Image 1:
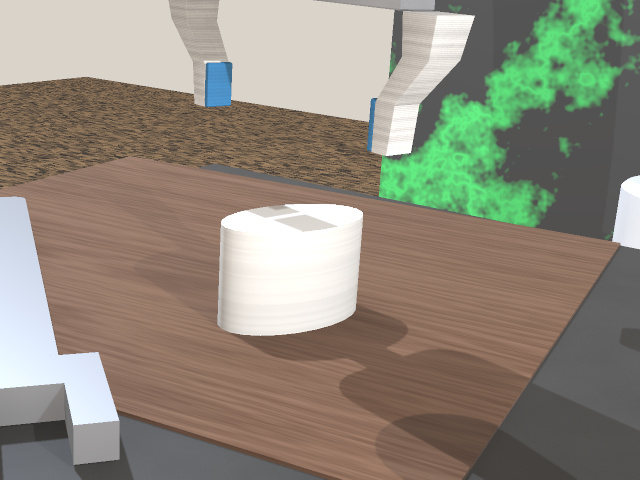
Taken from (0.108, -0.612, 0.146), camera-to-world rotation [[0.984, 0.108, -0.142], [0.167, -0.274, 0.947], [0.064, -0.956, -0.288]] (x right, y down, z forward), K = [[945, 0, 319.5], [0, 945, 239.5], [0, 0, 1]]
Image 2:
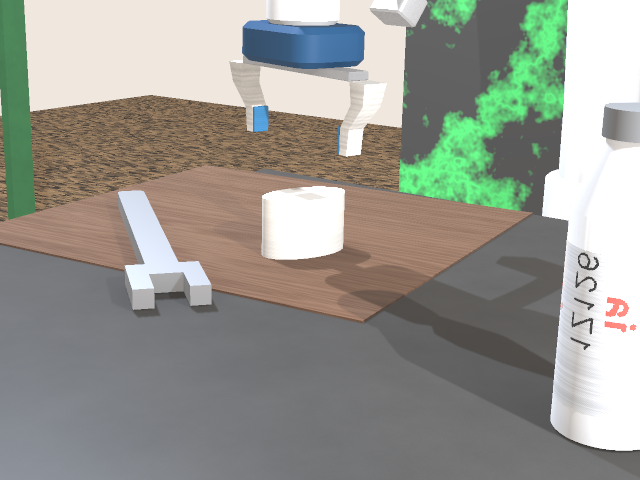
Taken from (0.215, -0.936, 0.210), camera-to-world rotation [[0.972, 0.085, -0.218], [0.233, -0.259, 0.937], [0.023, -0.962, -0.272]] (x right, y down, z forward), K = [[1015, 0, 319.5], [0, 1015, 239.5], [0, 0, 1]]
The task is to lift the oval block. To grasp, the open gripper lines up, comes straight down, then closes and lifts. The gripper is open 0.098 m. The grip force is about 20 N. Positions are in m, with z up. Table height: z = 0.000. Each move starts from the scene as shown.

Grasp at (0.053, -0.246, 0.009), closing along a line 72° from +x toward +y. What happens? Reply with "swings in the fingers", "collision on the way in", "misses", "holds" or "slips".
slips

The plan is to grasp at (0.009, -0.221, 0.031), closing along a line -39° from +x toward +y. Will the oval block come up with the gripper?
No

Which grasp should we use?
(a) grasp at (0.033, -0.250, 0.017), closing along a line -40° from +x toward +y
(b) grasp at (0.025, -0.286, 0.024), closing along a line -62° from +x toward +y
(a)

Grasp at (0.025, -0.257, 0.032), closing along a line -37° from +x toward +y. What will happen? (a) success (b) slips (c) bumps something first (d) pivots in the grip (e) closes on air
a

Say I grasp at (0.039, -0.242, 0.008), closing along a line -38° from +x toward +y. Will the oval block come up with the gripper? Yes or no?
Yes

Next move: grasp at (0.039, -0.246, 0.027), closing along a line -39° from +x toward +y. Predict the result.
It's held firmly, and lifts cleanly.

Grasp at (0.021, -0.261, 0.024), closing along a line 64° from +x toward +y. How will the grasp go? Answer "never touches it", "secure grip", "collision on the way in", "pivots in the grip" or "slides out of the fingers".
collision on the way in

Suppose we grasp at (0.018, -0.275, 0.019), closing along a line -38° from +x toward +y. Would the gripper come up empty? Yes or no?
Yes

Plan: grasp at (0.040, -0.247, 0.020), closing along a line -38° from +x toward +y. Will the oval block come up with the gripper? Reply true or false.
true

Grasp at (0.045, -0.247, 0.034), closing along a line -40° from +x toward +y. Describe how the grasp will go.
It's held firmly, and lifts cleanly.
